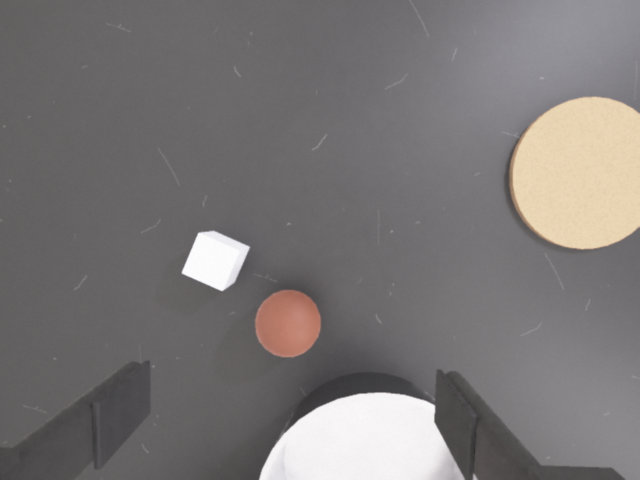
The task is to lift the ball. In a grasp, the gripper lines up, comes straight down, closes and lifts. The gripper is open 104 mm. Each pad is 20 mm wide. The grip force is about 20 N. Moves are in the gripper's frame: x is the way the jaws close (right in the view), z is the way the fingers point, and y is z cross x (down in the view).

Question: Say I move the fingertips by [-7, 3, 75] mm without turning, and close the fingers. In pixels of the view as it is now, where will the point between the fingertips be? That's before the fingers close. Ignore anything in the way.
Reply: [292, 328]

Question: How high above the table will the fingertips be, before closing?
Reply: 20 mm

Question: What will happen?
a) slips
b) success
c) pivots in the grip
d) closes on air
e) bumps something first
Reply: b

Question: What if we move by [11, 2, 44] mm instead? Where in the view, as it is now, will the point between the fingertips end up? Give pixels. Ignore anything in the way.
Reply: [321, 348]

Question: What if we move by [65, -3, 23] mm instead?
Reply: [446, 361]
